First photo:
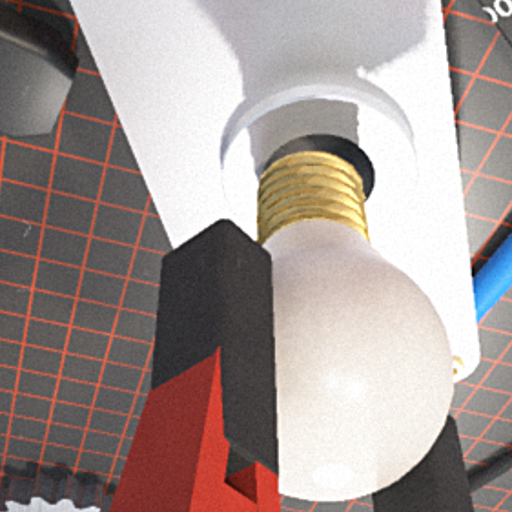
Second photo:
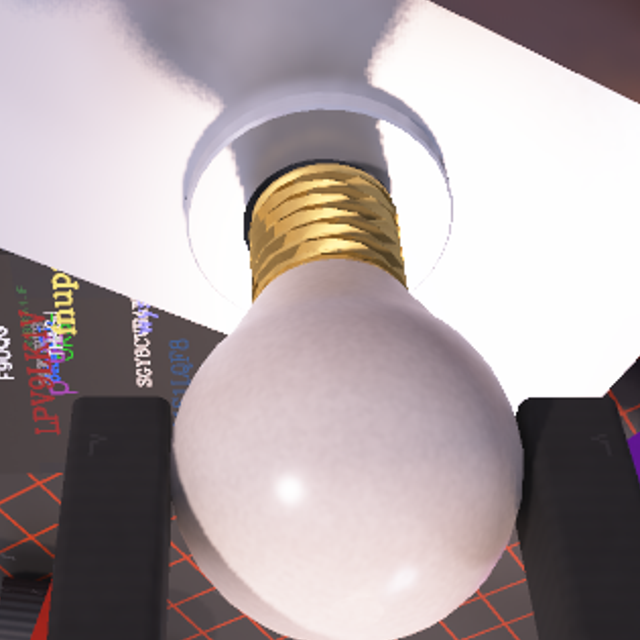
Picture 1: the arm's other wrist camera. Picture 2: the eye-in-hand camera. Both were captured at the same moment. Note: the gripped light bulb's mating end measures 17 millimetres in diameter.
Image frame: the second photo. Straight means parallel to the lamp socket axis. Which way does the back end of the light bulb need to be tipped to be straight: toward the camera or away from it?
The back end needs to be tipped toward the camera.

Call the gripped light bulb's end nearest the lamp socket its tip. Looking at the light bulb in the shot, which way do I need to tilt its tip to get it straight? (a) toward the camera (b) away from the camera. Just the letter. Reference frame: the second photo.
b

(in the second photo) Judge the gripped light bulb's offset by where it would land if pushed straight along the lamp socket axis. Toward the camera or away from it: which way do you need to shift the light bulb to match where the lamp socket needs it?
Away

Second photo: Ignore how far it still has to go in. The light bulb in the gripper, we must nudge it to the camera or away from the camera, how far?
Away from the camera, 1.8 mm.

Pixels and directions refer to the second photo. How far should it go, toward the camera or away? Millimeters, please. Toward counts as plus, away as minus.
-1.8 mm
